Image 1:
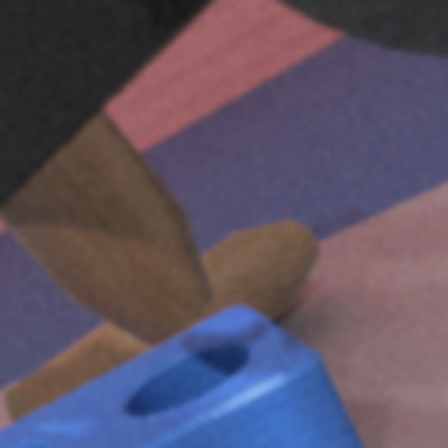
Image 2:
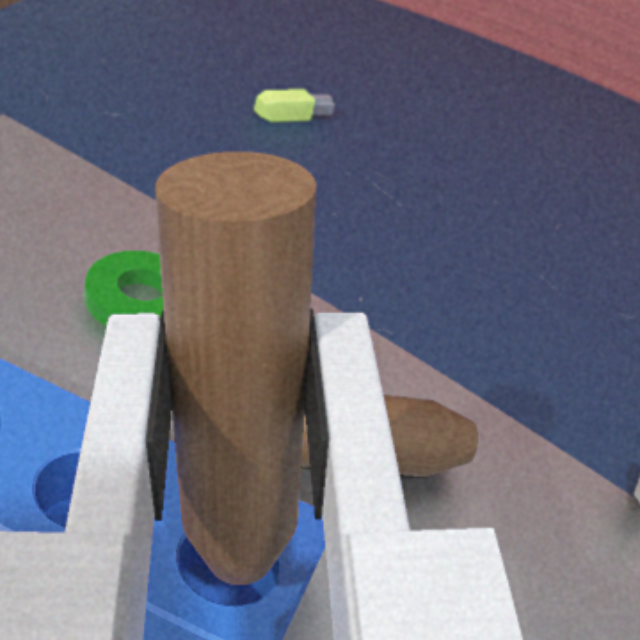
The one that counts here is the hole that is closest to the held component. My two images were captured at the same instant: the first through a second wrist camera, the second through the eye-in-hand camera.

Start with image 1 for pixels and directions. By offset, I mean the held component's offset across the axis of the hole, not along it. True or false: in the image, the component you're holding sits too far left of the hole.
False
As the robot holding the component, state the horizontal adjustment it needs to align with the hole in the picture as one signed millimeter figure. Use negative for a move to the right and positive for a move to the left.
+4.3 mm
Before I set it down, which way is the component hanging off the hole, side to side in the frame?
Right
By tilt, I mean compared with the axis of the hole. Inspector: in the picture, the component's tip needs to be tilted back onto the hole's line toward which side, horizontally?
Left
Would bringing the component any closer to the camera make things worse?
Yes
